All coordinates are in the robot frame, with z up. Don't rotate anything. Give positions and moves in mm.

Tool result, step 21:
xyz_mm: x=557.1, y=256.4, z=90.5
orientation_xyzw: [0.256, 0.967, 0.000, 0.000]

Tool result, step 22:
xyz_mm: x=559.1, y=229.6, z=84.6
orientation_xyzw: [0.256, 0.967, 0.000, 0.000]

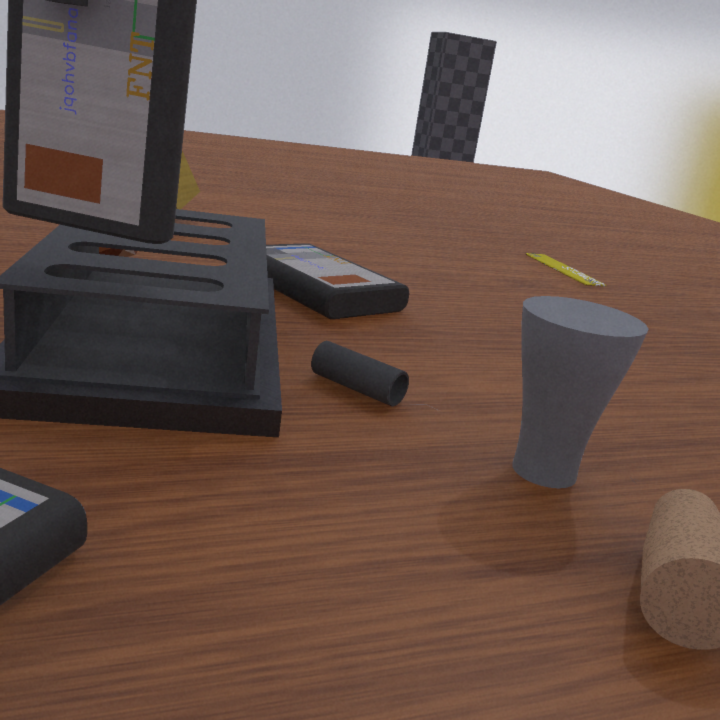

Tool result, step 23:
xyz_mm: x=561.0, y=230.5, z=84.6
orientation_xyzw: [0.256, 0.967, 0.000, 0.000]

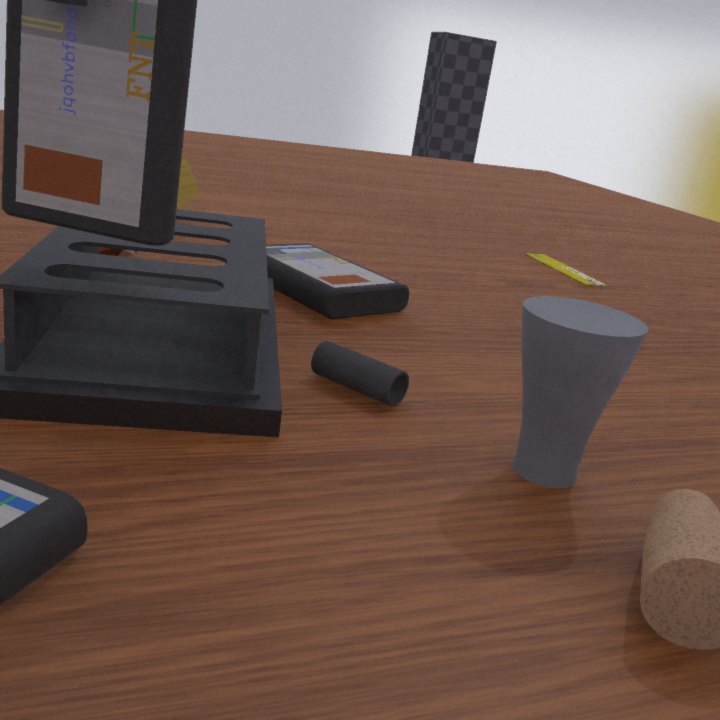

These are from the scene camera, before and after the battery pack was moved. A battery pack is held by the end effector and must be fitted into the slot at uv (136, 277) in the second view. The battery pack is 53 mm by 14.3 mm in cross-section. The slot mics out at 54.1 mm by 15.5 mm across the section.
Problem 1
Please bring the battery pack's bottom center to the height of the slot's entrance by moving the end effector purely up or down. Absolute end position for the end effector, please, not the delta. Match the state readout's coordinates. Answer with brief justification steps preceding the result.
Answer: Now at x=561.0, y=230.5, z=84.6
Move by x=0.0, y=0.0, z=-13.9
x: 561.0 + 0.0 = 561.0
y: 230.5 + 0.0 = 230.5
z: 84.6 - 13.9 = 70.7
Final answer: x=561.0, y=230.5, z=70.7
